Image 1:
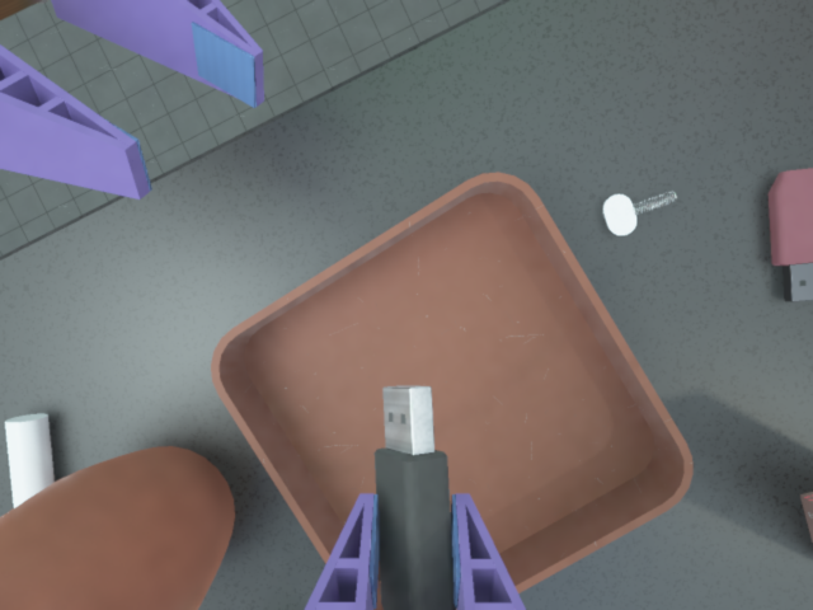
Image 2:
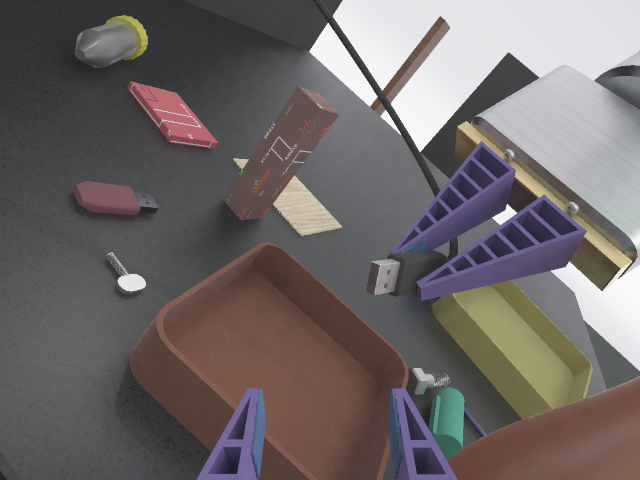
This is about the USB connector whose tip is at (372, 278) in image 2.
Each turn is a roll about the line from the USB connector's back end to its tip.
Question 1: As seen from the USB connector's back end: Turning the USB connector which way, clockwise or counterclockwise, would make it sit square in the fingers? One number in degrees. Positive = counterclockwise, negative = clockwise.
28
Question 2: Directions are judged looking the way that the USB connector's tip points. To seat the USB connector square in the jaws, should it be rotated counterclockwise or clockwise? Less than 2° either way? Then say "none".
counterclockwise
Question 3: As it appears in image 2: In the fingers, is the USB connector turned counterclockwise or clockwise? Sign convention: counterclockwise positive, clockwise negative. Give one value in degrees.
28
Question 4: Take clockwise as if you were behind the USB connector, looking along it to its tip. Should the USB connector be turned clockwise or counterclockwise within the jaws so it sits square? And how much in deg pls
28° counterclockwise
